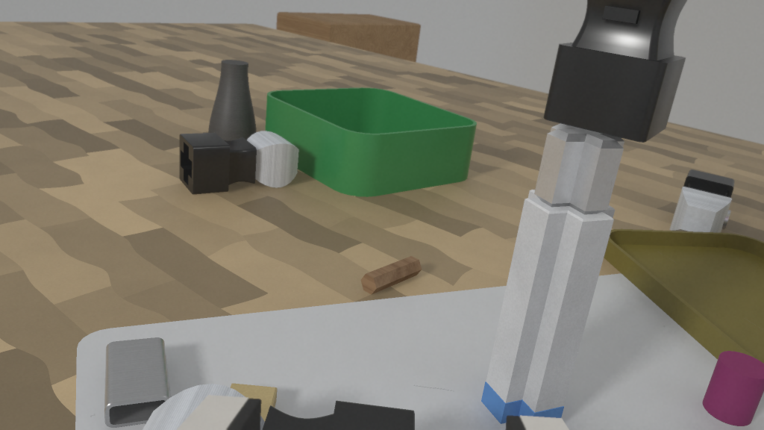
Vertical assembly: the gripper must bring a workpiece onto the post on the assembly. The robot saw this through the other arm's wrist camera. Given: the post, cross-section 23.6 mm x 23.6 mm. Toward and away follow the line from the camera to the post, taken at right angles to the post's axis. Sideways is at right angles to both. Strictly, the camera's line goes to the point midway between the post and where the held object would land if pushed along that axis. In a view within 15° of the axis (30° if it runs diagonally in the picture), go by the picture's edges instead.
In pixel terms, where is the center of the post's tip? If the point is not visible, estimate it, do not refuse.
(587, 131)

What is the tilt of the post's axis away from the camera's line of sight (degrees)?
79°

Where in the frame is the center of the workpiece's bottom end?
(605, 123)

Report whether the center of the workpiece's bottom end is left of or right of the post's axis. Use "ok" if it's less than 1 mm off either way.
right

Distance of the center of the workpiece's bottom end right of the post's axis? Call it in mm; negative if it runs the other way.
4.7

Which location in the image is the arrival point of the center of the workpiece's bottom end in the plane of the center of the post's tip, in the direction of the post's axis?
(603, 131)

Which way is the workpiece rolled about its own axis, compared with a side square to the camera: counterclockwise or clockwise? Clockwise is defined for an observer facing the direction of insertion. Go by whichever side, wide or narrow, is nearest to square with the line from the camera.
clockwise

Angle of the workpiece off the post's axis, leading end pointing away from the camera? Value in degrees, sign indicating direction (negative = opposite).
0

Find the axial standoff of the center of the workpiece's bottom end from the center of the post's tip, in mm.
2.6 mm

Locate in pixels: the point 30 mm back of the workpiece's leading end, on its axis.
(629, 26)

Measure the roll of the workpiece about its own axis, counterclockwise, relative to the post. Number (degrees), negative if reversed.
32

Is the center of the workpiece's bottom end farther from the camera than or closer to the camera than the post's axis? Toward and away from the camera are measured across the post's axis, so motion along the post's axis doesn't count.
farther

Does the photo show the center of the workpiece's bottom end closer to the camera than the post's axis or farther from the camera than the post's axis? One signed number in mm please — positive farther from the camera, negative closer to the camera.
3.9
